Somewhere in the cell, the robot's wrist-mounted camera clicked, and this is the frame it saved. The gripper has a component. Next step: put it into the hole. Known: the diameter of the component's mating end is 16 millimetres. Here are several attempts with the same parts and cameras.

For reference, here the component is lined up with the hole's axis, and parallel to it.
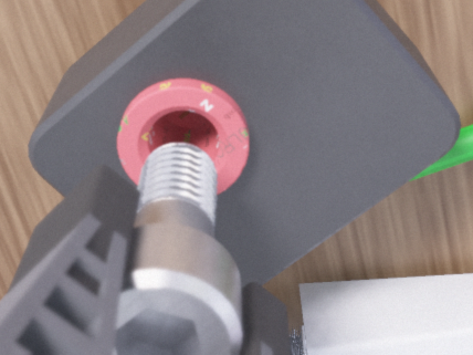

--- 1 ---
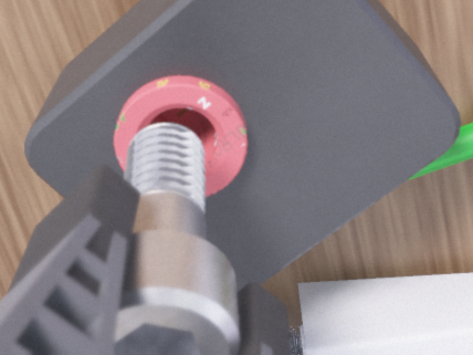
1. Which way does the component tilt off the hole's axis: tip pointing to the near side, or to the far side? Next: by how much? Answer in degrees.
8 degrees to the near side

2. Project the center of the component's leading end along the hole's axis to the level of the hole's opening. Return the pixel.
(170,127)

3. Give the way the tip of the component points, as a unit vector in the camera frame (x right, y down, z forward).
[-0.05, -0.50, 0.87]

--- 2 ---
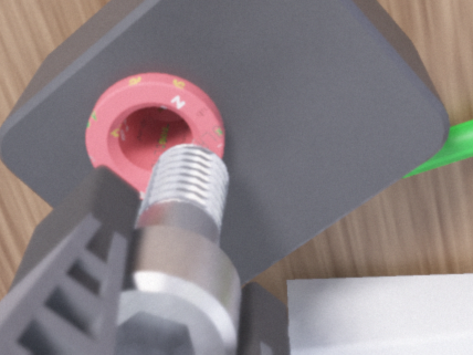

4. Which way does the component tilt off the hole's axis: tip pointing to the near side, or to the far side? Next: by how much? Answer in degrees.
1 degree to the far side

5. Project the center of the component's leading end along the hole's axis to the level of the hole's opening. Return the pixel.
(193,162)

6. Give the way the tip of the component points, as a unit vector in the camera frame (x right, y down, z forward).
[0.06, -0.37, 0.93]

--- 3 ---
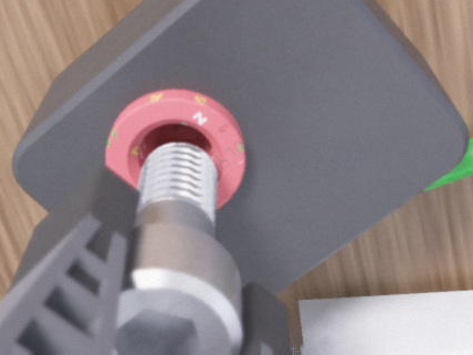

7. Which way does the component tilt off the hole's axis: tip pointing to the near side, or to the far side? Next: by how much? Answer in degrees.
0 degrees

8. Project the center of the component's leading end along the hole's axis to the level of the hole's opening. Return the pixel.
(180,169)

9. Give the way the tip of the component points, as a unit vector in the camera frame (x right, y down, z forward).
[0.00, -0.36, 0.93]

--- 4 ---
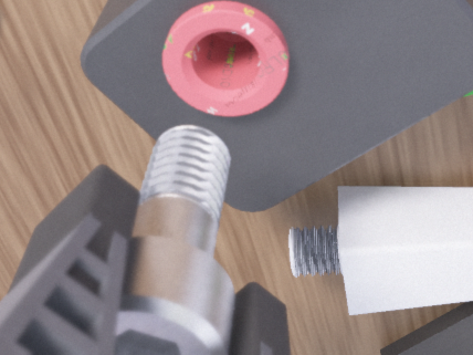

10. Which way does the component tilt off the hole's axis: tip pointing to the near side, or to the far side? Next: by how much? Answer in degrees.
0 degrees

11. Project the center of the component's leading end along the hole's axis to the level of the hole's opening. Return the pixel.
(208,81)

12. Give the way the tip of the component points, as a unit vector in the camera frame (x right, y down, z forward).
[0.10, -0.51, 0.85]

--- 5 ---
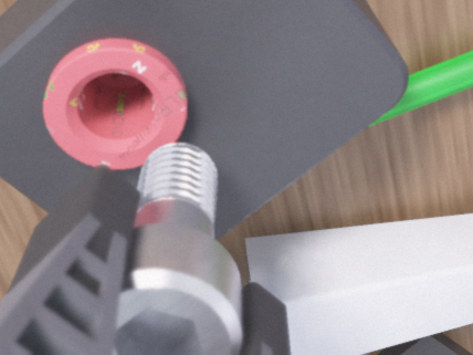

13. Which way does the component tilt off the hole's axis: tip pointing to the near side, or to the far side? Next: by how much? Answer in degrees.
5 degrees to the far side

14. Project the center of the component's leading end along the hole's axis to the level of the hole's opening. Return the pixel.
(179,158)

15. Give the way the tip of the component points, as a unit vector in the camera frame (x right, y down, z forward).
[0.00, -0.36, 0.93]

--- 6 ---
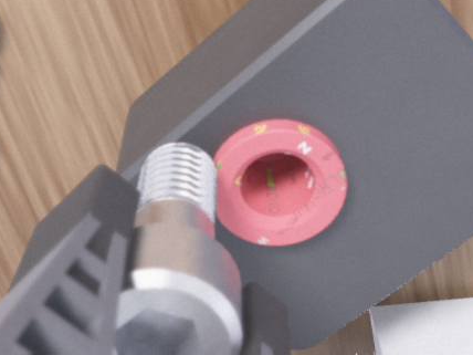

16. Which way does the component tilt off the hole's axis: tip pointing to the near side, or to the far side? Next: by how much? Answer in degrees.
2 degrees to the far side

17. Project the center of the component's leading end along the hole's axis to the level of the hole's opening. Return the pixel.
(179,172)

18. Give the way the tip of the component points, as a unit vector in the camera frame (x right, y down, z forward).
[0.00, -0.36, 0.93]

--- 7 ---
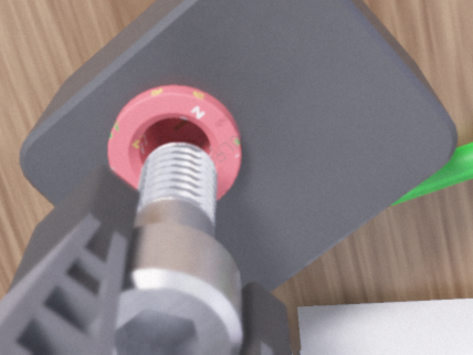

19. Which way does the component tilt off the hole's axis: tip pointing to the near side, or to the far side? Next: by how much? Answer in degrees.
3 degrees to the near side

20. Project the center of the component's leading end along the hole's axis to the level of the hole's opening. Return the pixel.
(183,154)

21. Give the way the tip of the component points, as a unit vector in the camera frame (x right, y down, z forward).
[0.00, -0.36, 0.93]
